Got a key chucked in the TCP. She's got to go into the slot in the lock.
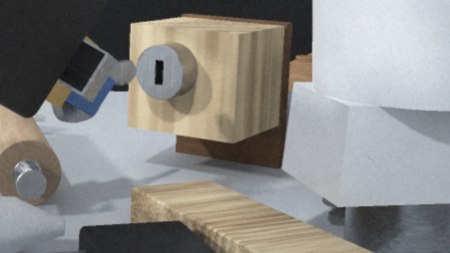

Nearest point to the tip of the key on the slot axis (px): (130, 78)
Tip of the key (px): (132, 71)

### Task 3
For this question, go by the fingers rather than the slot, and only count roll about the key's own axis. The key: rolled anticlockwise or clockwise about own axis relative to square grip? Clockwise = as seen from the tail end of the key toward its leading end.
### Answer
Anticlockwise

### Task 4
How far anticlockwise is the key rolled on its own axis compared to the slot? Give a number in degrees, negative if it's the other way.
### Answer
0
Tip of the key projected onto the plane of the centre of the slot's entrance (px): (161, 65)
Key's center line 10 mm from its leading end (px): (117, 74)
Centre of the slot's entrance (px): (159, 72)

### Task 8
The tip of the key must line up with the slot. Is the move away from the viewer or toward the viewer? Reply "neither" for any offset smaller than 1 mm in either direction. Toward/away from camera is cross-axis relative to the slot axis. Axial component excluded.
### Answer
Away
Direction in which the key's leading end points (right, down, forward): [0.50, -0.14, 0.86]
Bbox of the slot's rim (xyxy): [154, 59, 163, 85]
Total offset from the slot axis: 2.9 mm
